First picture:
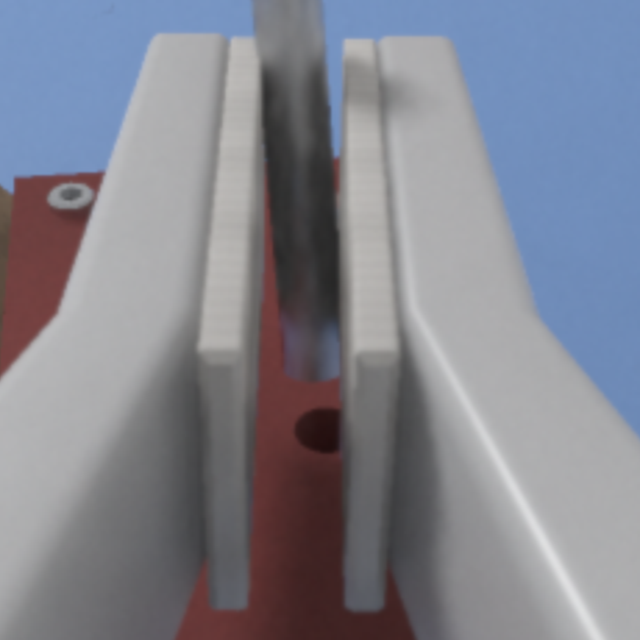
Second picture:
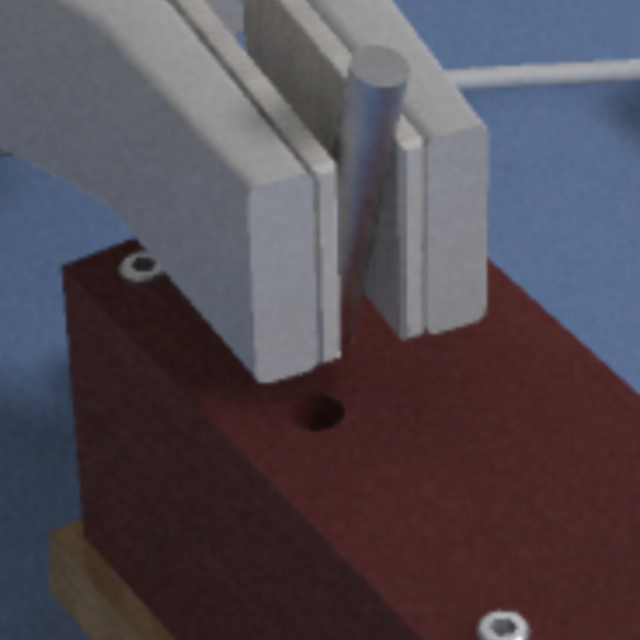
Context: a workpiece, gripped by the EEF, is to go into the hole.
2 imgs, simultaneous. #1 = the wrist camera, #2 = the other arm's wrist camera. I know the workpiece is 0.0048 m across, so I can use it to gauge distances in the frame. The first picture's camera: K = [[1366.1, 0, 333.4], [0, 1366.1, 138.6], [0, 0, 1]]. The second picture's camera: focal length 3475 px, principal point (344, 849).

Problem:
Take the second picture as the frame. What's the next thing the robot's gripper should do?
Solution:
Swing the workpiece's back end 9° left and 8° farther from the camera, pivoting on its leading end. Shift the workpiece 0.7 mm left and 0.7 mm closer to the camera. Then slide it straight in.
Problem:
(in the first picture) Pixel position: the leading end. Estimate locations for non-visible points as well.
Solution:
(315, 365)
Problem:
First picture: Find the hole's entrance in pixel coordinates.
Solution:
(326, 429)
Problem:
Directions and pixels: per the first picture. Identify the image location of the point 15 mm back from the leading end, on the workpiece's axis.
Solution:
(300, 175)
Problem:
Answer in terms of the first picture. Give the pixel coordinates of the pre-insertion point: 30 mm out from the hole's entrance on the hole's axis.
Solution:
(335, 86)
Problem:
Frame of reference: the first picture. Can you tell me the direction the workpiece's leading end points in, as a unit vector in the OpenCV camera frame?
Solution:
[0.06, 0.93, 0.36]
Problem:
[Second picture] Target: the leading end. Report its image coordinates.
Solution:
(323, 345)
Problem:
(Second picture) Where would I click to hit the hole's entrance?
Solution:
(316, 412)
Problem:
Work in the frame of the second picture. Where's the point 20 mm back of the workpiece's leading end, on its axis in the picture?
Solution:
(358, 173)
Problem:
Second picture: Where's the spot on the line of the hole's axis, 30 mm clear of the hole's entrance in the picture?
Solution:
(310, 120)
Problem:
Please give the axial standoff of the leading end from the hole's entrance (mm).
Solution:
6.7
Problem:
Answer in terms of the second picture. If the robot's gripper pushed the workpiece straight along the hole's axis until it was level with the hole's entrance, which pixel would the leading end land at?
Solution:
(324, 406)
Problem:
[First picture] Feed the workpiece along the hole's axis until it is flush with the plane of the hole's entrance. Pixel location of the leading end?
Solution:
(314, 433)
